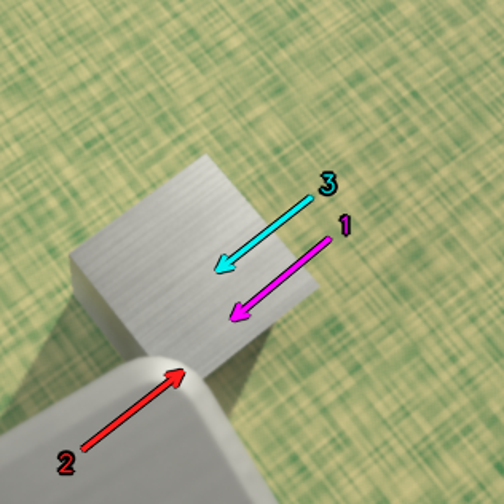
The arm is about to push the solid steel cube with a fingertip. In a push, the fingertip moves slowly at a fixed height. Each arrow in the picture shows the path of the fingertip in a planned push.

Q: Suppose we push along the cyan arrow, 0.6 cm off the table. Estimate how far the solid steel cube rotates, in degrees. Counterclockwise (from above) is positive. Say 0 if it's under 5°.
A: 0

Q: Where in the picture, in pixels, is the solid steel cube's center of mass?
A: [182, 290]

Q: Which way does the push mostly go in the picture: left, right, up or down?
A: left

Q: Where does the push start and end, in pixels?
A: From [310, 197] to [218, 269]
